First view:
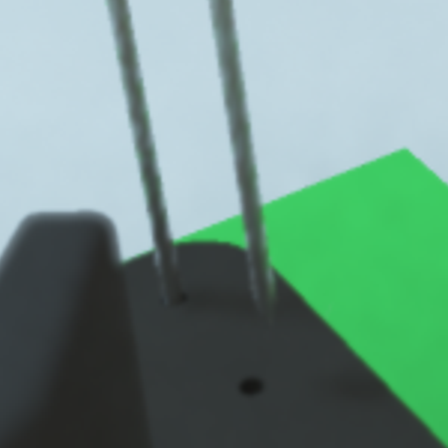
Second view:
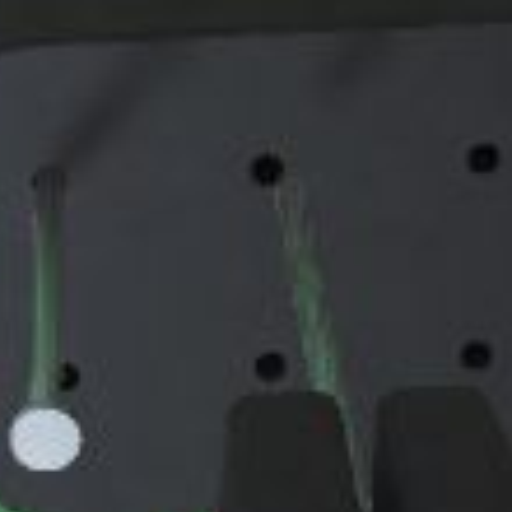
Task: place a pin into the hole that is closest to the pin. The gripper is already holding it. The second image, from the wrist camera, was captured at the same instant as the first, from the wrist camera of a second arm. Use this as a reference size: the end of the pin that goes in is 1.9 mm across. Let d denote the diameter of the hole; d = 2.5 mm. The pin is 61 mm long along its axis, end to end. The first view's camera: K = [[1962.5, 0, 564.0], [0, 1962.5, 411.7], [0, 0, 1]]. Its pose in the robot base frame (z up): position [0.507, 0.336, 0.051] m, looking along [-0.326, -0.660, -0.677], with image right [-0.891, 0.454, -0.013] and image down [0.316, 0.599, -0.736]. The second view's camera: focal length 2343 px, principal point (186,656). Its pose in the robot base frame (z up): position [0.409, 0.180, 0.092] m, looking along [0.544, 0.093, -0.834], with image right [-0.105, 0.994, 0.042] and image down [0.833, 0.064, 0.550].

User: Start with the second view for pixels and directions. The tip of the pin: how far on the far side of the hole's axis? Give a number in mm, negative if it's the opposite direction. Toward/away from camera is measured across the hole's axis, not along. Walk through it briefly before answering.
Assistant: The second view: leading end at (284,175), hole at (267,170)
The first view: leading end at (269,325), hole at (251,386)
Let g be the gap along the axis, d the offset away from the second view's camera, and s the offset to the right in the second view
s ≈ 1.2 mm
In the second view it looks 0.6 mm out along the axis: 0.38 g + 0.93 d - 0.01 s = 0.6
In the first view it looks 5.2 mm out along the axis: 0.75 g - 0.35 d - 0.56 s = 5.2
Solving: g = 6.8 mm, d = -2.1 mm
Answer: -2.1
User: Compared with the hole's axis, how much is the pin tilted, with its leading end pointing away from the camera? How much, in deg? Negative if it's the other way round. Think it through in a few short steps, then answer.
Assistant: Leading end at (284,175)
30 mm back along its center line: (323,365)
If it were straight, that would be at (323,365)
The difference has a component of 0.0 px away from the camera
At about 14.97 px/mm, that's 0.0 / 14.97 = 0.0 mm
Its back end leans asin(0.0 / 30) = 0° that way
Answer: 0
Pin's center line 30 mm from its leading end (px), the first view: (226,42)
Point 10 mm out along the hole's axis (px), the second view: (277,224)
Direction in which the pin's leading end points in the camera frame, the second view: [-0.04, -0.55, 0.83]
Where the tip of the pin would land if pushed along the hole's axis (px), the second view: (277,140)
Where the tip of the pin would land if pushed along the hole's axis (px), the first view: (277,381)
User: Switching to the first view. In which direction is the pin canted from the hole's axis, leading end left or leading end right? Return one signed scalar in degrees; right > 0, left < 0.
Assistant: 0
